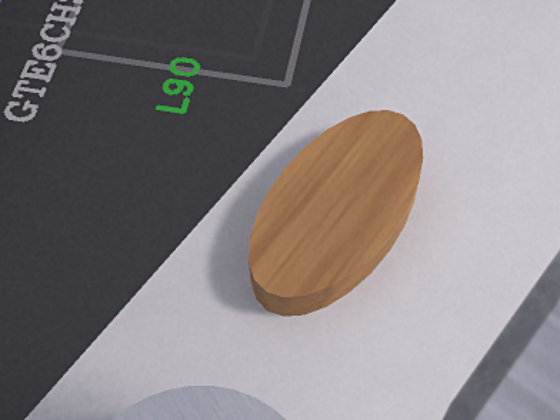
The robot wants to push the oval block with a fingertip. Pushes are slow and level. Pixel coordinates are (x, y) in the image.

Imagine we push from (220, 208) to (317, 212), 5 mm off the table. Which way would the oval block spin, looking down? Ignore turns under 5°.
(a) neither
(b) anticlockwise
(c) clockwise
a
